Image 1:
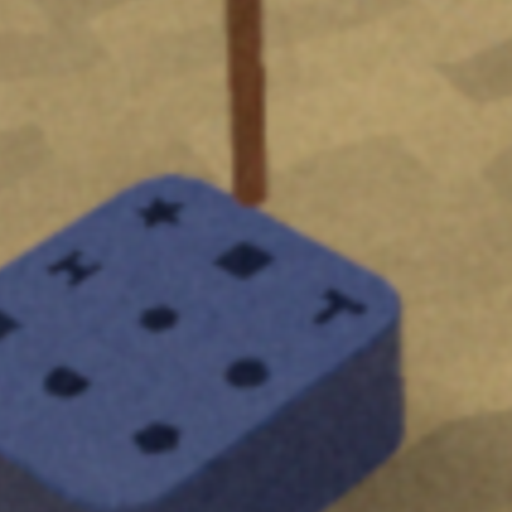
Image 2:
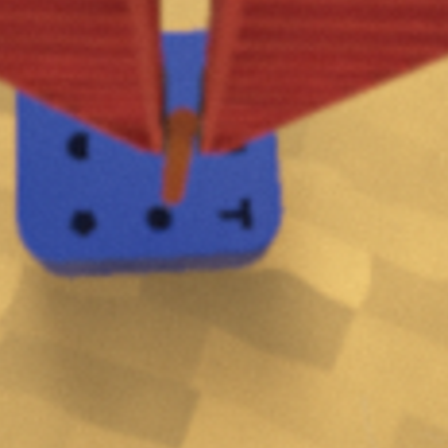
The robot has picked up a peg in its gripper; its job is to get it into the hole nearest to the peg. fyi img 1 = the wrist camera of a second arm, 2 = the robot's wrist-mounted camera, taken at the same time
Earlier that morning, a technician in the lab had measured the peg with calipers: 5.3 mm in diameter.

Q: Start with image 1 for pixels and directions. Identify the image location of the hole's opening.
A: [247, 372]
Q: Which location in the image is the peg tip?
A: [250, 196]
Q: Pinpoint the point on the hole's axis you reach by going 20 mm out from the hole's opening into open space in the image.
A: [238, 275]
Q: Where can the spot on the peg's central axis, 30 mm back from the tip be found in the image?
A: [244, 24]
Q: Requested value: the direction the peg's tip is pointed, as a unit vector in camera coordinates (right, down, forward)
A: [-0.03, 0.73, 0.69]
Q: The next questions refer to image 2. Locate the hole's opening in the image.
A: [159, 218]
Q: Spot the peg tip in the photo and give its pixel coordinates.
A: [172, 193]
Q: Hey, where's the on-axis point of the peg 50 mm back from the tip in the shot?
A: [179, 146]
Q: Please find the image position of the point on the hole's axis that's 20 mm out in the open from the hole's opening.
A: [158, 203]
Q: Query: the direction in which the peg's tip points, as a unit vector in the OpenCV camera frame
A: [-0.02, 0.24, 0.97]
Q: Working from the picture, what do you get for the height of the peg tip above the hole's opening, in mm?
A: 33 mm
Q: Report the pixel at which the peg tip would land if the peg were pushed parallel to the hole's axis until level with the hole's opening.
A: [172, 219]
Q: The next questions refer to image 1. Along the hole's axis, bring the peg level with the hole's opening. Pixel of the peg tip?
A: [264, 362]
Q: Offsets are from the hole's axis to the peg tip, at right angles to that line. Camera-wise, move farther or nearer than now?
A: Nearer
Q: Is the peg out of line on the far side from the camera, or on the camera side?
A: On the far side from the camera, 2 mm.
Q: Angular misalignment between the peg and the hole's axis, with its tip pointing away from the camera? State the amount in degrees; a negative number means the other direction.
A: 0
